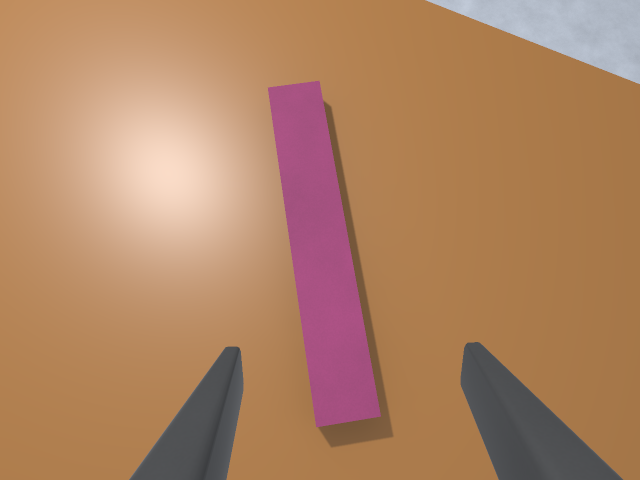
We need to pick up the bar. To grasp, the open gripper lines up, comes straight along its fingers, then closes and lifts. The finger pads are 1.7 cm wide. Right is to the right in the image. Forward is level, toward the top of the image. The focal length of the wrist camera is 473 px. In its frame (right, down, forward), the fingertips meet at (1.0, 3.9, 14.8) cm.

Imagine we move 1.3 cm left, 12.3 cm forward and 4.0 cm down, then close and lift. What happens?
The fingers miss it, and close on air.

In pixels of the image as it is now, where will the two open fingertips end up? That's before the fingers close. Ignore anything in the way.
(241, 103) and (386, 101)

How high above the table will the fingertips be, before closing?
5.0 cm

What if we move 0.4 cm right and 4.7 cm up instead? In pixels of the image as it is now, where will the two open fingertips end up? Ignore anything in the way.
(226, 356) and (541, 351)

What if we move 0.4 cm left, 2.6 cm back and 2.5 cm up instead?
(204, 469) and (483, 464)

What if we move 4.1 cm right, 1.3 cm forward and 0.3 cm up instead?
(374, 326) and (591, 322)
